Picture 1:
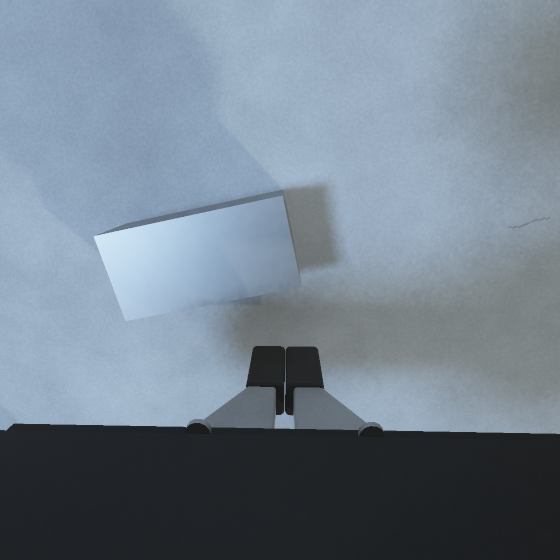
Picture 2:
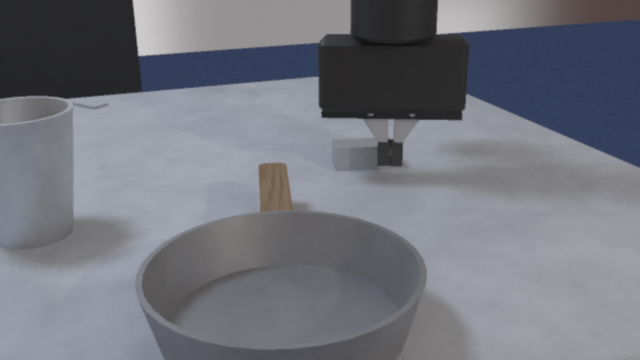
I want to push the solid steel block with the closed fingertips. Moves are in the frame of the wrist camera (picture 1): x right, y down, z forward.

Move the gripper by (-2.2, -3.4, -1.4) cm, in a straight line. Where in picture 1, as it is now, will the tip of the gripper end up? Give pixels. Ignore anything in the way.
(211, 255)

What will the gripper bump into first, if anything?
The solid steel block
